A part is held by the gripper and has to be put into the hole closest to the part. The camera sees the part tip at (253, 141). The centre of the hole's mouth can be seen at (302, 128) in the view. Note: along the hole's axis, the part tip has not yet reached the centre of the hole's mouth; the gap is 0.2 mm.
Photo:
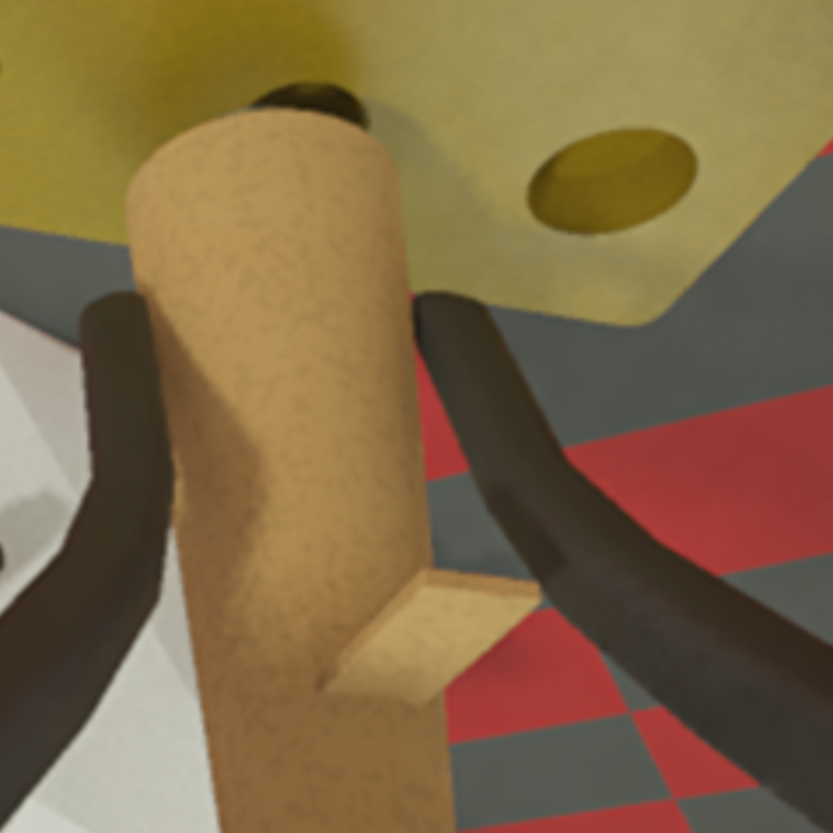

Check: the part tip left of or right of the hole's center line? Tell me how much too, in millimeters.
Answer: 3.1 mm left

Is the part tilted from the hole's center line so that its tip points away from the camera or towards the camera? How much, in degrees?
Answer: 0 degrees

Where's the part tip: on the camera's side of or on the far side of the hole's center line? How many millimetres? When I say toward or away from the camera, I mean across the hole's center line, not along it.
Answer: 0.4 mm to the far side
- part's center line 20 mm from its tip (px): (284, 400)
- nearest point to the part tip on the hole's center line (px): (302, 130)
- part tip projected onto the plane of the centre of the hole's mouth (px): (253, 139)
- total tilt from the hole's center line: 0 degrees
